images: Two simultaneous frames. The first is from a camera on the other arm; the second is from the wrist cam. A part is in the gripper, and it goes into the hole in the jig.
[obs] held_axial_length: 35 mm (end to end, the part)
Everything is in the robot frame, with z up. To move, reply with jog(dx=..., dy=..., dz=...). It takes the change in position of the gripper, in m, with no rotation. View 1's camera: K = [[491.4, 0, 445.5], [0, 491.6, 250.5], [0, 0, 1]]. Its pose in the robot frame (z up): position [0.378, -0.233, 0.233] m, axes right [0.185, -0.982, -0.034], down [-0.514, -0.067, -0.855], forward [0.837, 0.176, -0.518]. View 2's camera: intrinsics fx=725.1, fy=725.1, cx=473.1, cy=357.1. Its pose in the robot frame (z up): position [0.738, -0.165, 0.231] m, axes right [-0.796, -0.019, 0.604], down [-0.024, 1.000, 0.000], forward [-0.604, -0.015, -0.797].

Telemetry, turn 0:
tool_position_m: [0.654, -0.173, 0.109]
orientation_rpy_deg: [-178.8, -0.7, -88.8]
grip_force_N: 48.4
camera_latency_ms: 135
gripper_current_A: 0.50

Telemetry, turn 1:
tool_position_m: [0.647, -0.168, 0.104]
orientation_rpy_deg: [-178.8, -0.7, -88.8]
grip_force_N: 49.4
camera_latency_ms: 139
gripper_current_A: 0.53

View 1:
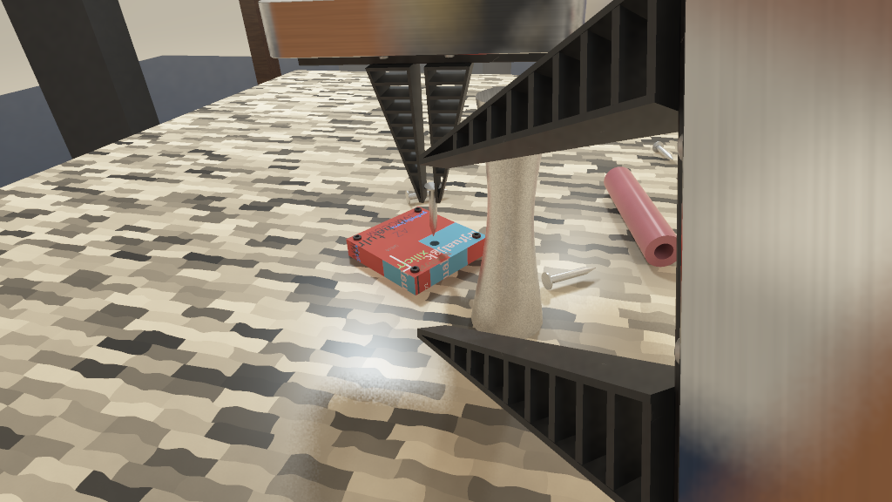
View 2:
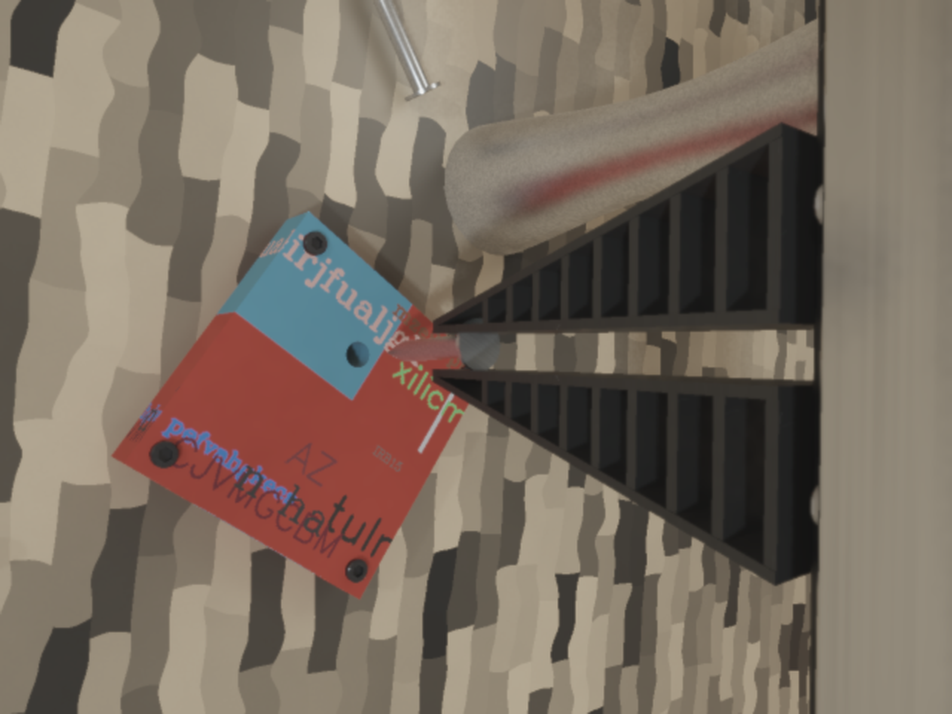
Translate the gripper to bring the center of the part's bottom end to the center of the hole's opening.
jog(dx=0.004, dy=0.001, dz=-0.008)
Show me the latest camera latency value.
139 ms
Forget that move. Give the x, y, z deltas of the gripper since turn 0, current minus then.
[-0.007, 0.005, -0.005]
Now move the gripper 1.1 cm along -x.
jog(dx=-0.011, dy=0.000, dz=0.000)
